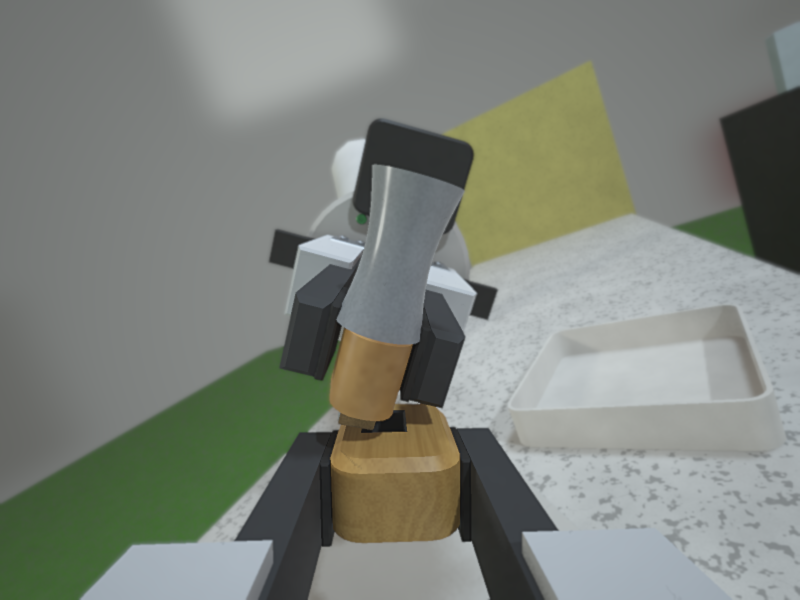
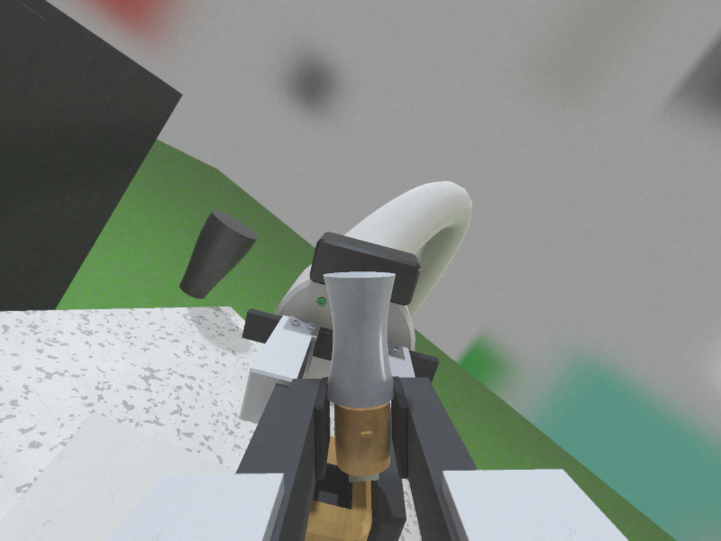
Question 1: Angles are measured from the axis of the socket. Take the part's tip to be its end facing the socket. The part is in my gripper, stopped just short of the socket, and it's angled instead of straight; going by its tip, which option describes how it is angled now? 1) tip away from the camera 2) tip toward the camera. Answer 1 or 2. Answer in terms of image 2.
2
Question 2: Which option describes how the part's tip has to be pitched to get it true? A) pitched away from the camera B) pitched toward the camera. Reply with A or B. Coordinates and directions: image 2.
A
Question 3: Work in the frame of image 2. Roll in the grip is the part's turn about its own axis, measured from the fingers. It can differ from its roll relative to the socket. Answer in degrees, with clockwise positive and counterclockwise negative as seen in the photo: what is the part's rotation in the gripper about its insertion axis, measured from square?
-6.7°
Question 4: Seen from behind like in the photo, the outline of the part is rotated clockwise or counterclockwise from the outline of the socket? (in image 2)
counterclockwise
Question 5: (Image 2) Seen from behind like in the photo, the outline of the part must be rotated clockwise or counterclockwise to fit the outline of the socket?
clockwise
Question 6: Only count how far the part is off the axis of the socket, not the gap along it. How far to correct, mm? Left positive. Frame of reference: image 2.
5.9 mm
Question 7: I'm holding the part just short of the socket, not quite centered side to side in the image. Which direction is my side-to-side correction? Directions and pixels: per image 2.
Leftward.
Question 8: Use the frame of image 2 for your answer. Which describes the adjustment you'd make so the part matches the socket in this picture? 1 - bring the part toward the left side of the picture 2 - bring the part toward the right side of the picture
1
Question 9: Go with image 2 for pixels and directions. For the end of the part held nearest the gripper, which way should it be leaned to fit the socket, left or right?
right
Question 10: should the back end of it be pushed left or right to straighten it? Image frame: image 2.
right
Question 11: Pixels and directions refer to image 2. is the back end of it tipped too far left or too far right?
left
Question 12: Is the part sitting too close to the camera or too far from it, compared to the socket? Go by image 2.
Too far
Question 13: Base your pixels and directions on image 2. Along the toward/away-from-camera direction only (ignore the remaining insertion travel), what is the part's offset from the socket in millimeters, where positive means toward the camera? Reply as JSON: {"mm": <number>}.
{"mm": -4.9}
